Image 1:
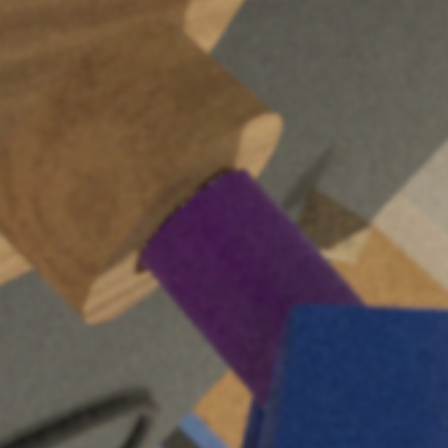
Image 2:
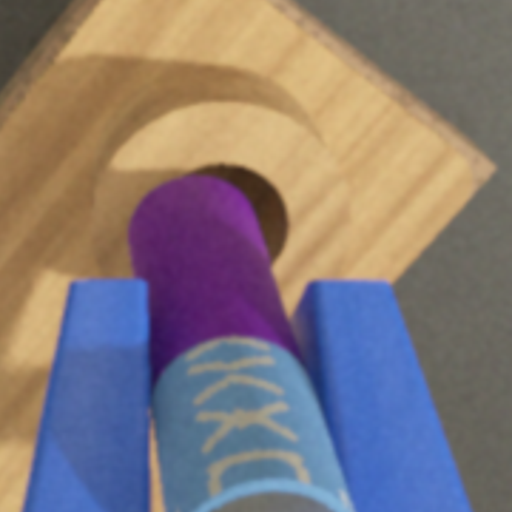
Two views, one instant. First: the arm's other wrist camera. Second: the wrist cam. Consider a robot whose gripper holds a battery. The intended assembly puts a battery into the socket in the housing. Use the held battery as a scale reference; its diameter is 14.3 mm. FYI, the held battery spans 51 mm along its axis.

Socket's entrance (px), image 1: [186, 219]
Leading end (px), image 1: [192, 214]
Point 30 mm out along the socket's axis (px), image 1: [403, 424]
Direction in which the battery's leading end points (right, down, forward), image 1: [-0.65, -0.72, 0.25]
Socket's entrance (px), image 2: [221, 226]
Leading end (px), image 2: [191, 232]
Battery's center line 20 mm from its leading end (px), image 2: [215, 333]
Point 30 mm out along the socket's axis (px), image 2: [255, 361]
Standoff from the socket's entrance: 0.8 mm
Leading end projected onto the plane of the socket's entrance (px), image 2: [191, 229]
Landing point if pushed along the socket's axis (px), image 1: [187, 208]

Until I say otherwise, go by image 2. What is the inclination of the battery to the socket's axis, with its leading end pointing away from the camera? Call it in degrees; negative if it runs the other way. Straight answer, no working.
-6

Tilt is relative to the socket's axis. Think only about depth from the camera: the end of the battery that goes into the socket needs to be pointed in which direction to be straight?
Away from the camera

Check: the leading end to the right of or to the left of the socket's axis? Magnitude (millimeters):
3.3 mm left
